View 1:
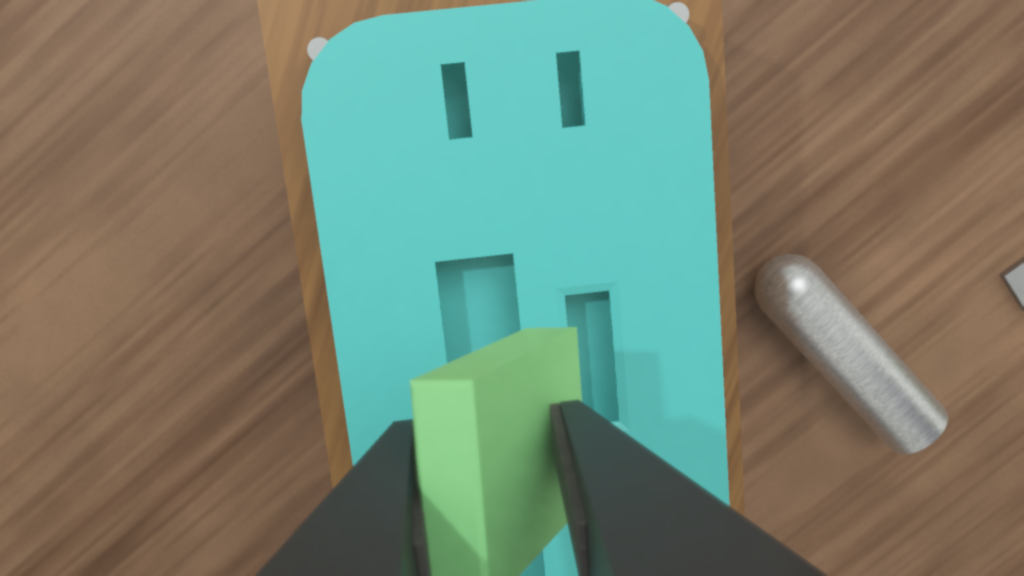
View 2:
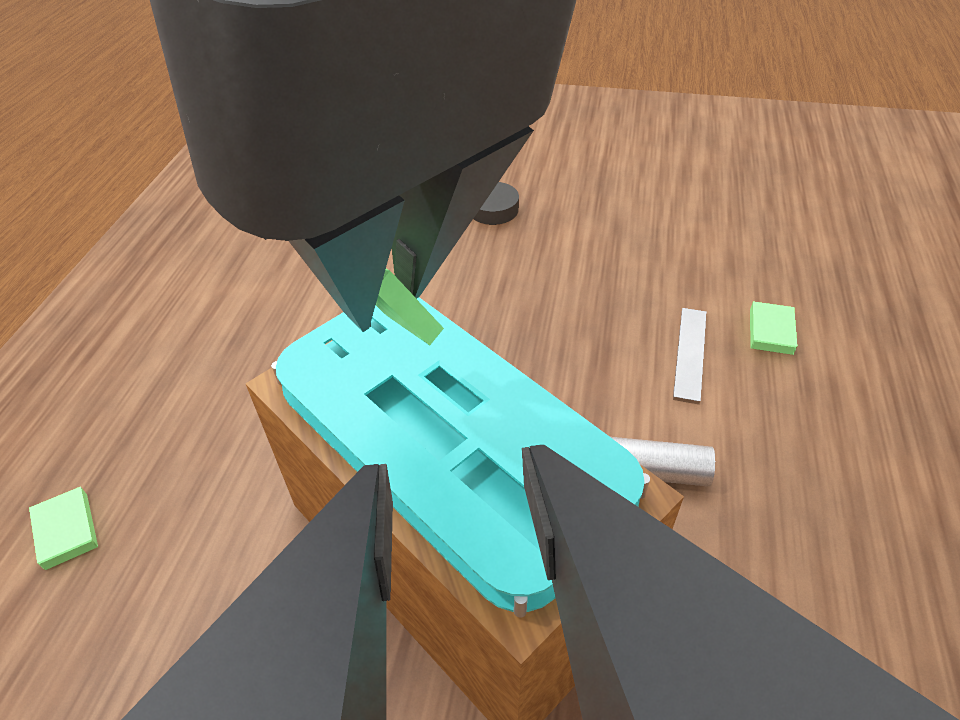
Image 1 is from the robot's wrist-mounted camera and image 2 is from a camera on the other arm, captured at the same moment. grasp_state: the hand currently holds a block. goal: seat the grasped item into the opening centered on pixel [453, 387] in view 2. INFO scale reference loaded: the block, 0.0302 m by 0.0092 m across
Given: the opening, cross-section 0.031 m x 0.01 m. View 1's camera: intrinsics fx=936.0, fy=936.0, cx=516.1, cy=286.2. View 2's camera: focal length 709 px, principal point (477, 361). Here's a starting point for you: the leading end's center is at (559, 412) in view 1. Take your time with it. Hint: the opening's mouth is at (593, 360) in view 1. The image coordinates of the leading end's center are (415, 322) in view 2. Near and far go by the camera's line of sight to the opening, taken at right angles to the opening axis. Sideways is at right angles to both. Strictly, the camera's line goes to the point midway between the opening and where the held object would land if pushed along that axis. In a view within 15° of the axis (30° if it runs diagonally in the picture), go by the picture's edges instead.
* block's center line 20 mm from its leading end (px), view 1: (515, 444)
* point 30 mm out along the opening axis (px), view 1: (616, 408)
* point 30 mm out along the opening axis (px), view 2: (450, 342)
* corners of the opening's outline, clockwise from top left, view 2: (423, 375), (439, 364), (484, 399), (468, 411)
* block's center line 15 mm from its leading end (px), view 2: (396, 304)
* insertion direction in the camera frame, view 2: [0.02, 0.68, 0.73]
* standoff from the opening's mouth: 4.59 cm
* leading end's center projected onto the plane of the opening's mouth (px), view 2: (423, 393)
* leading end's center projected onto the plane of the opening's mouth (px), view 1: (535, 338)
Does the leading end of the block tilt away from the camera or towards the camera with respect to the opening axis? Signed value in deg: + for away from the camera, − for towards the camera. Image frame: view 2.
10
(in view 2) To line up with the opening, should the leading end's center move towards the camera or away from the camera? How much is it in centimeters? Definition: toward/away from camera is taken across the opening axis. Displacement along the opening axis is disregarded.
0.22 cm away
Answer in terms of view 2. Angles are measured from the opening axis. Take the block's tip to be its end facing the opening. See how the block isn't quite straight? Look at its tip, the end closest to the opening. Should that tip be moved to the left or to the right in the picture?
Left
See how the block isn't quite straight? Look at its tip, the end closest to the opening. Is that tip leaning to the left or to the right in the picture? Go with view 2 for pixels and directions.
Right
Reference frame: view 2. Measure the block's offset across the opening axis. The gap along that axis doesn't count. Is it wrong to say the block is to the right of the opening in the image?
Yes
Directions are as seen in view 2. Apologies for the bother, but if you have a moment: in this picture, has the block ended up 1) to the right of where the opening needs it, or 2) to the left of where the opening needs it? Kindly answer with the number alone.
2
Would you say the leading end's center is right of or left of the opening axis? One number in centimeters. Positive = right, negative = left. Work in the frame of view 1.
-1.00
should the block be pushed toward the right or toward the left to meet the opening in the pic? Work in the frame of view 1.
toward the right
